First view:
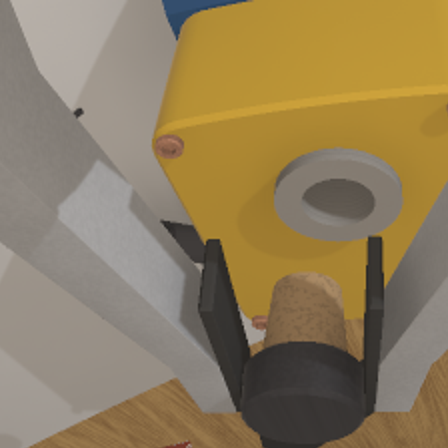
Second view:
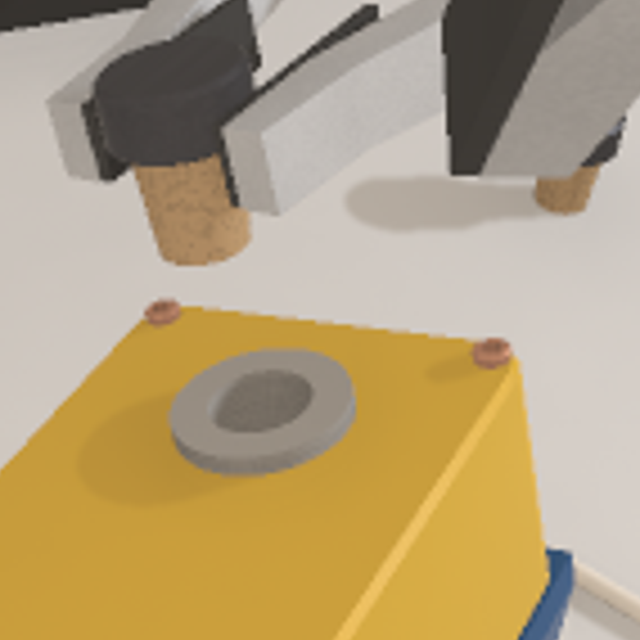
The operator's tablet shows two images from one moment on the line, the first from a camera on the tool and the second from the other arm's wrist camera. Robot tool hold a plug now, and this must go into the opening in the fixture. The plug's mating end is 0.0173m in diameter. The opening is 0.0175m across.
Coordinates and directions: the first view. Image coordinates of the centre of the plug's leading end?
(307, 292)
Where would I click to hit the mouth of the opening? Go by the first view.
(338, 203)
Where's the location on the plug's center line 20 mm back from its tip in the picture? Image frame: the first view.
(304, 374)
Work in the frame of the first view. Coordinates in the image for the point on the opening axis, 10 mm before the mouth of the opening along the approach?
(337, 235)
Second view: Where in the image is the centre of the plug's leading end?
(205, 243)
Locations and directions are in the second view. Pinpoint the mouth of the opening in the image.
(260, 400)
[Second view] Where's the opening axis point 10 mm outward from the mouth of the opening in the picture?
(248, 350)
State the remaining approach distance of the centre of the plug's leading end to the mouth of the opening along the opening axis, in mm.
27.4 mm
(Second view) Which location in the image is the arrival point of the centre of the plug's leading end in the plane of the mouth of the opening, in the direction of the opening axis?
(239, 384)
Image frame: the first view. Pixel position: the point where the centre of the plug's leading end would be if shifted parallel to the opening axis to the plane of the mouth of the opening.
(310, 196)
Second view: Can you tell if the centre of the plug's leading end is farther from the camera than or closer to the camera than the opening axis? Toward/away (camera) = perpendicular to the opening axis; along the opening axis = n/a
farther
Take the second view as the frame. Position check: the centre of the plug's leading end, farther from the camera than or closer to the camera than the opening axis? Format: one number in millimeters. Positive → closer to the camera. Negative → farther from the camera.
-6.3
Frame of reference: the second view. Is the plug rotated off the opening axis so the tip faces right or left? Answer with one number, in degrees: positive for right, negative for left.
-2
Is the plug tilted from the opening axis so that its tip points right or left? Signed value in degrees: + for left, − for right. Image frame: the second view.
2
